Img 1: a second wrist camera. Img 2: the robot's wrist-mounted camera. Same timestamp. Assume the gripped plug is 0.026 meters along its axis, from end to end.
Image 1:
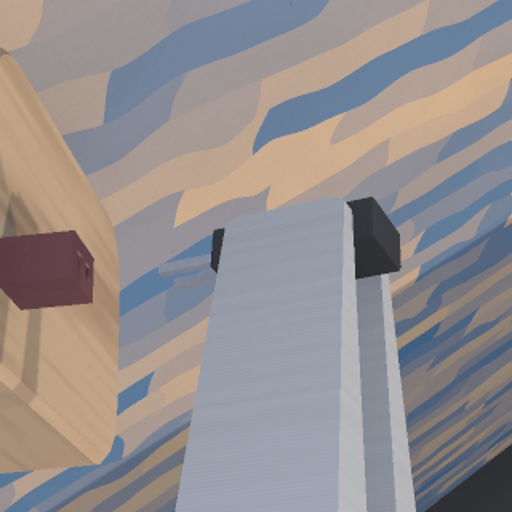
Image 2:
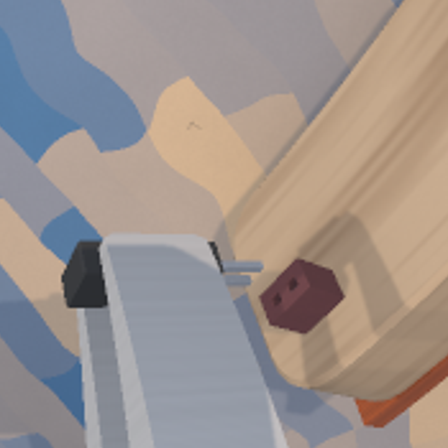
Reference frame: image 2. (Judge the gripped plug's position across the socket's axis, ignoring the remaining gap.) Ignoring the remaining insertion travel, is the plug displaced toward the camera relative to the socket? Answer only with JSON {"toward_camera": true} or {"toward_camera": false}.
{"toward_camera": true}
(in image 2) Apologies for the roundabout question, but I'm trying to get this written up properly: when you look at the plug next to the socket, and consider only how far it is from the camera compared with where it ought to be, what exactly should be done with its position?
Move it farther from the camera
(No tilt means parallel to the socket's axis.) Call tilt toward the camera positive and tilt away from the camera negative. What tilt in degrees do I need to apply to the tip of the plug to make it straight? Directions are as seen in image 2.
-11°
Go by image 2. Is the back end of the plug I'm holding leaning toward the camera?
No.
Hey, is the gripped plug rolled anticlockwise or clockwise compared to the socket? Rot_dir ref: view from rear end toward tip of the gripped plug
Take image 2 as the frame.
clockwise
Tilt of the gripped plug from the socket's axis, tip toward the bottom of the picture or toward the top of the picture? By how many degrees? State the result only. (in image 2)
14° up
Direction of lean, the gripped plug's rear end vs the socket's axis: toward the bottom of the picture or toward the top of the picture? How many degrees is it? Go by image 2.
14° down
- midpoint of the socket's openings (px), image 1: (83, 267)
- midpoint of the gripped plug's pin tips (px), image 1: (168, 277)
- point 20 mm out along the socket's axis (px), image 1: (264, 249)
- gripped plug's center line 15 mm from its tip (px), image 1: (292, 252)
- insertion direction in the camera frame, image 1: [-0.99, 0.11, 0.04]
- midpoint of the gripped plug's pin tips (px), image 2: (255, 273)
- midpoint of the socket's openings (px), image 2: (283, 291)
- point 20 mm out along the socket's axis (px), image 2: (178, 260)
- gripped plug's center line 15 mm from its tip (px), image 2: (153, 274)
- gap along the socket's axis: 8.9 mm
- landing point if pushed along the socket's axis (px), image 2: (298, 287)
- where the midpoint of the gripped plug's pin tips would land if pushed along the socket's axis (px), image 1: (89, 285)
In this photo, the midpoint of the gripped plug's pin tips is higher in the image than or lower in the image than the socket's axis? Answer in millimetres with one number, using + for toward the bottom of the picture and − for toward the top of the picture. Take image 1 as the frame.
+2.0
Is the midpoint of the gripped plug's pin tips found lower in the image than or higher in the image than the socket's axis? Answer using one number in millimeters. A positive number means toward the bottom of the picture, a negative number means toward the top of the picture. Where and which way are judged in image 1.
+2.0
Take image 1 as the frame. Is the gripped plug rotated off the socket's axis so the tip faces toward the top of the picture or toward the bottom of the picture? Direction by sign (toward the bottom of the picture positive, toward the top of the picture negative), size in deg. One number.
+5
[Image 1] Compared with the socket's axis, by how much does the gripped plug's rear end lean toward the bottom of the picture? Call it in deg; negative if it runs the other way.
-5
